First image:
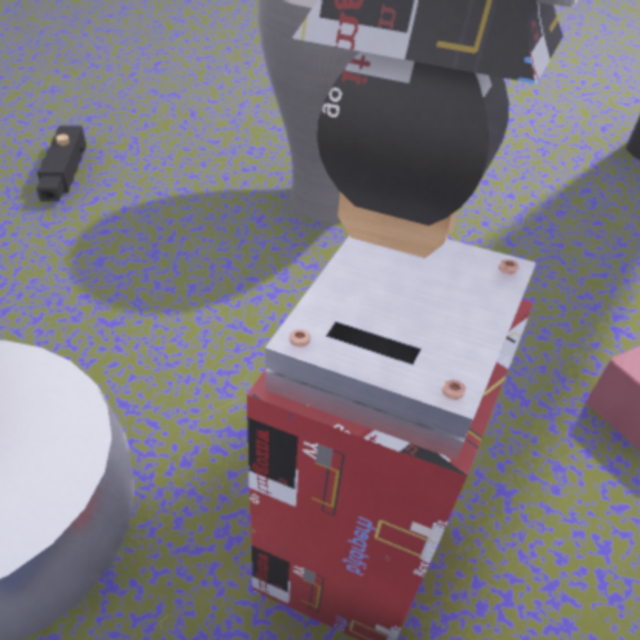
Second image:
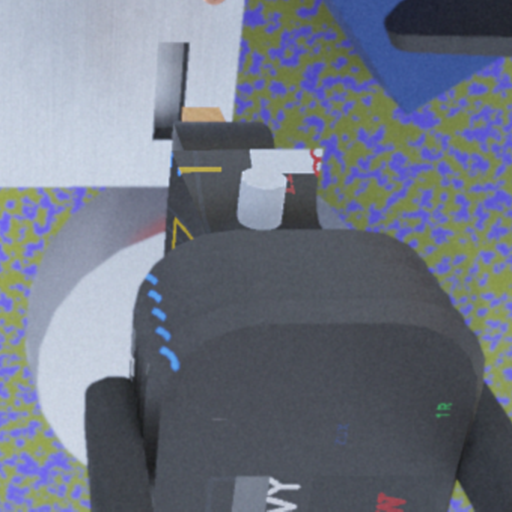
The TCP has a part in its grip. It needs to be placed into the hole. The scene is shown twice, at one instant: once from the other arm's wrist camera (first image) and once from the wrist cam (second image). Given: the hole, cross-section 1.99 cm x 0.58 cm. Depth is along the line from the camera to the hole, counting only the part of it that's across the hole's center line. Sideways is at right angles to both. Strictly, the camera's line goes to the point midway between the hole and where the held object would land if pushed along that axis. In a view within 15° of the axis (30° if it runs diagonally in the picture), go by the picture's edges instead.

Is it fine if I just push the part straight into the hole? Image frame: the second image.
Yes. It's lined up and straight, so slide it straight in.
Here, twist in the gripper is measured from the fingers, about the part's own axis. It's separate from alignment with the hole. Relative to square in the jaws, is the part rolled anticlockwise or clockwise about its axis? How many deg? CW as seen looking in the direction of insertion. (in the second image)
0°
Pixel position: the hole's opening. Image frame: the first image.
(373, 342)
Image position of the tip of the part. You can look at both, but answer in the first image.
(391, 242)
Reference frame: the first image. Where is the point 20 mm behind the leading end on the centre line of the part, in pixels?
(411, 130)
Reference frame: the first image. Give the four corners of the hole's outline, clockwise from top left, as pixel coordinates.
(335, 320), (422, 348), (413, 365), (324, 336)
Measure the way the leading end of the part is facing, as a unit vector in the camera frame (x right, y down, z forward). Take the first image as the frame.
[0.00, 0.62, 0.79]
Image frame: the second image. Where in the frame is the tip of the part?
(192, 151)
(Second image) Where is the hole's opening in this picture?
(170, 92)
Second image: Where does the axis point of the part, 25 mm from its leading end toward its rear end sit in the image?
(222, 234)
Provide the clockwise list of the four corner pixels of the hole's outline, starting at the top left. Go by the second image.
(158, 42), (190, 42), (182, 140), (152, 140)
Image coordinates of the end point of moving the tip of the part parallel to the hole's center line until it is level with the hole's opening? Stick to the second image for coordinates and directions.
(170, 92)
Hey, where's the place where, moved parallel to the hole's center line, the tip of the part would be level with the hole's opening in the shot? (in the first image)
(373, 342)
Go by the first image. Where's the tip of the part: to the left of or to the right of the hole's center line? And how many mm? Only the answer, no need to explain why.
0.0 mm
